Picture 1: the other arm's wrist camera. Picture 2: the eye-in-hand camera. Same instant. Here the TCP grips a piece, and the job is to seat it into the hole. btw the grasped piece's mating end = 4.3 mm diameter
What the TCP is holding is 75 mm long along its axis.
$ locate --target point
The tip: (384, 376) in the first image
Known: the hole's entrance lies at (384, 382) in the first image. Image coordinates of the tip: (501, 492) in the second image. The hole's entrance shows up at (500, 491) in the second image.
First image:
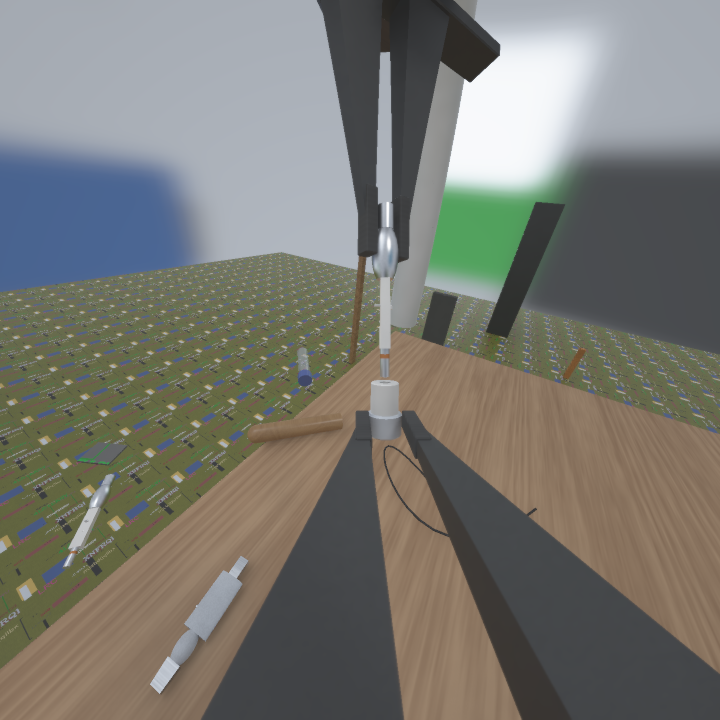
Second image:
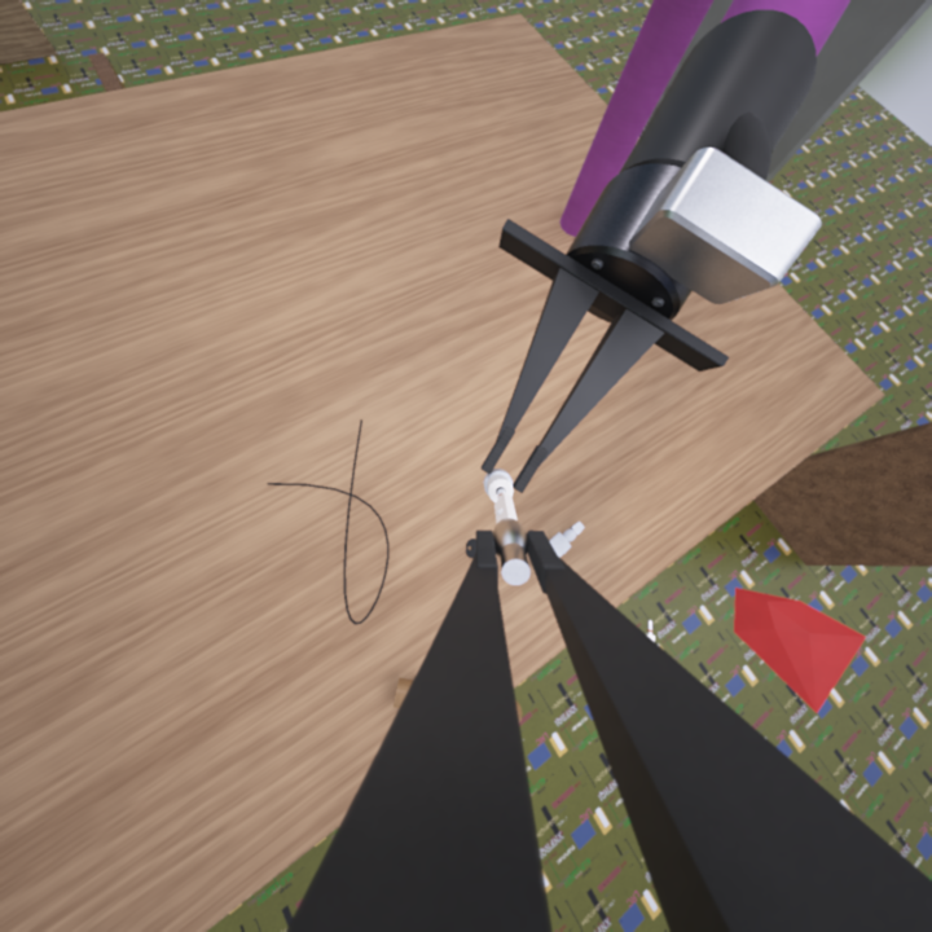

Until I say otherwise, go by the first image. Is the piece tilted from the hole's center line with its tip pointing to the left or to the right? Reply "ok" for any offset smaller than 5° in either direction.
ok
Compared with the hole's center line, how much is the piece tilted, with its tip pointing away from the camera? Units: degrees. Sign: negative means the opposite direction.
-3
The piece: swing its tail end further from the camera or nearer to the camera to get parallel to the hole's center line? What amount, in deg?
3° nearer
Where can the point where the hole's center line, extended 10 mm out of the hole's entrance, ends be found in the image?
(385, 360)
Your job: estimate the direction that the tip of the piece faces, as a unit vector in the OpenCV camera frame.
[0.00, 1.00, 0.02]
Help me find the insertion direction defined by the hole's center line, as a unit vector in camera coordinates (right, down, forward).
[0.00, 1.00, 0.08]
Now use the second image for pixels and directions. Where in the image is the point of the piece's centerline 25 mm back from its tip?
(504, 510)
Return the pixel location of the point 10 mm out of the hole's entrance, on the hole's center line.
(502, 496)
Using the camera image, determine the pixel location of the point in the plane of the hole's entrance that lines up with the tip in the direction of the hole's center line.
(500, 491)
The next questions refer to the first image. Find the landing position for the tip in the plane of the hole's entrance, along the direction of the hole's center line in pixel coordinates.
(384, 382)
